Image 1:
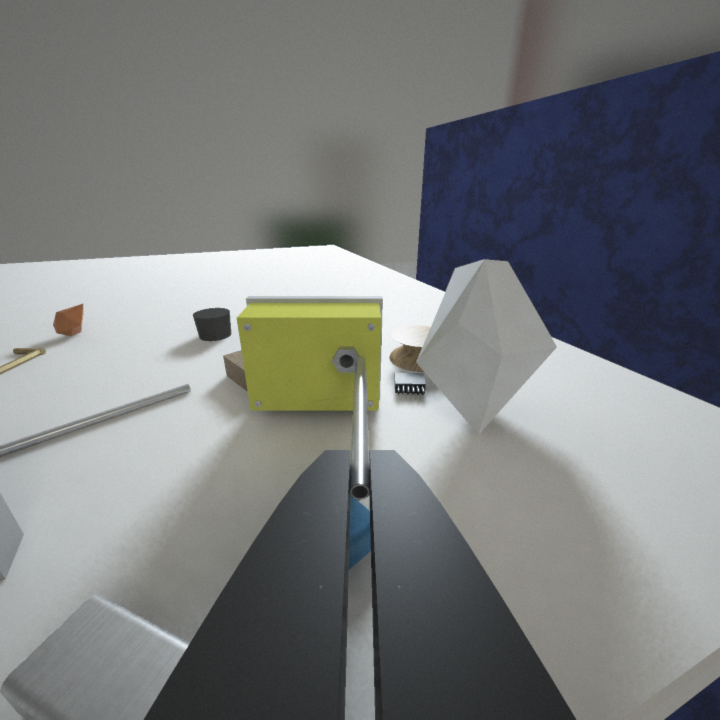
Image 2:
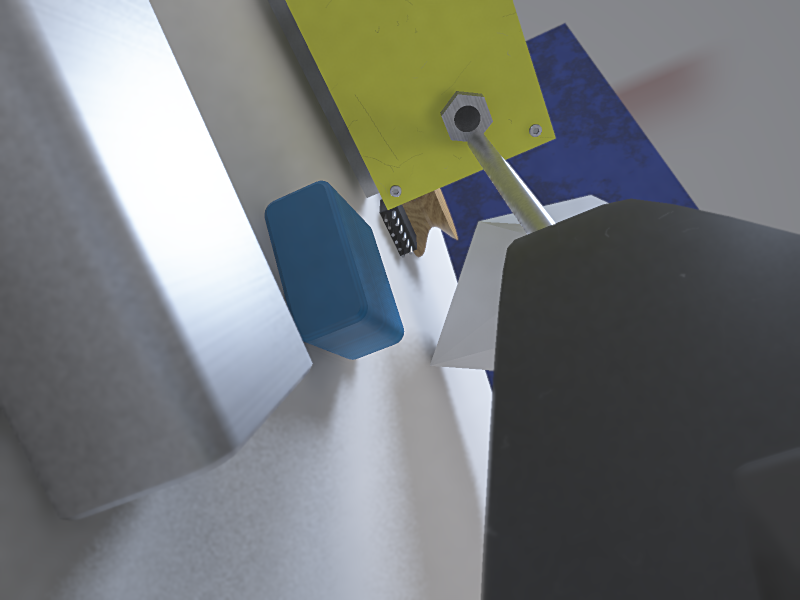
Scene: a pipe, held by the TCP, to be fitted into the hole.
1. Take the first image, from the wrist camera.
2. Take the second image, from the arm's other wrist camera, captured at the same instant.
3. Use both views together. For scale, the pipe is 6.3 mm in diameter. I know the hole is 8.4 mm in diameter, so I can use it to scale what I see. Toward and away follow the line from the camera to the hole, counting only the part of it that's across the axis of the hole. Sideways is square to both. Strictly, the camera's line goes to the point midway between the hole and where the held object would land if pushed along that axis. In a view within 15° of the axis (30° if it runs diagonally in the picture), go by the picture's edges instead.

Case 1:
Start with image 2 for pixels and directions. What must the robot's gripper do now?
Tilt the pipe's rear end 3° to the left, pivoting on its tip. Shift the pipe 0.80 cm nearer to the camera. Then slide it straight in.
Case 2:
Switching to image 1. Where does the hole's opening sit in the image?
[346, 361]
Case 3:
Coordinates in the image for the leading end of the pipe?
[360, 361]
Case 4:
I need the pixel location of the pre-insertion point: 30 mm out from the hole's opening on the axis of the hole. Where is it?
[344, 387]
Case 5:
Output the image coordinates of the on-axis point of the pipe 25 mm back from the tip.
[360, 379]
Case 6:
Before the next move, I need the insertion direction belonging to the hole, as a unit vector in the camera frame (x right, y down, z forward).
[0.00, -0.43, 0.90]
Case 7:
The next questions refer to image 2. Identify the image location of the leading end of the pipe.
[476, 141]
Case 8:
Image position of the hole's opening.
[467, 118]
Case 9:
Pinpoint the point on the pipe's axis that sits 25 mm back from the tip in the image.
[493, 164]
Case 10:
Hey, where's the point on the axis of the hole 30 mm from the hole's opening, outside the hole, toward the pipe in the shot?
[480, 146]
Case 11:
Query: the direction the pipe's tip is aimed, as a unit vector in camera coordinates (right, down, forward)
[-0.08, -0.49, 0.87]
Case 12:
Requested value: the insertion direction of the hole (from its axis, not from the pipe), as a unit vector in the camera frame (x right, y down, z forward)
[-0.03, -0.51, 0.86]
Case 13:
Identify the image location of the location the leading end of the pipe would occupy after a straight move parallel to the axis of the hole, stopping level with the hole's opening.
[476, 141]
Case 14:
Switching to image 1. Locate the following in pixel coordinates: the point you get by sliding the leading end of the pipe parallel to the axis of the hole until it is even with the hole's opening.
[360, 360]
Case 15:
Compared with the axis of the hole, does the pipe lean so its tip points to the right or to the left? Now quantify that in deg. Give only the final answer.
0°
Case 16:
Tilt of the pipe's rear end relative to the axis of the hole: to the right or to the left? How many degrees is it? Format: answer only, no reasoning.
0°
